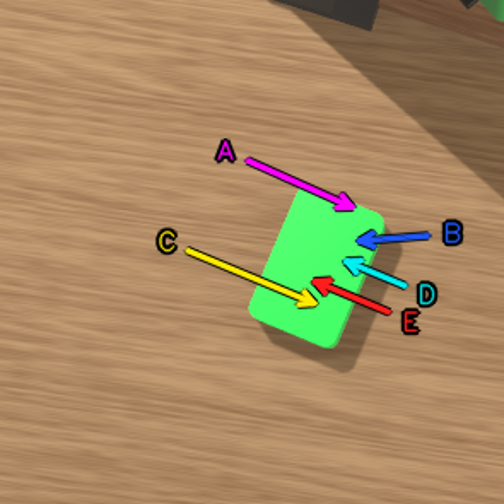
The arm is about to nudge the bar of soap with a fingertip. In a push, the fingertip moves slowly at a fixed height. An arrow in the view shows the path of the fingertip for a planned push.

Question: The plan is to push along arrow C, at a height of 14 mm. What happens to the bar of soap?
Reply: It slides, and turns counterclockwise by about 35° (seen from above).
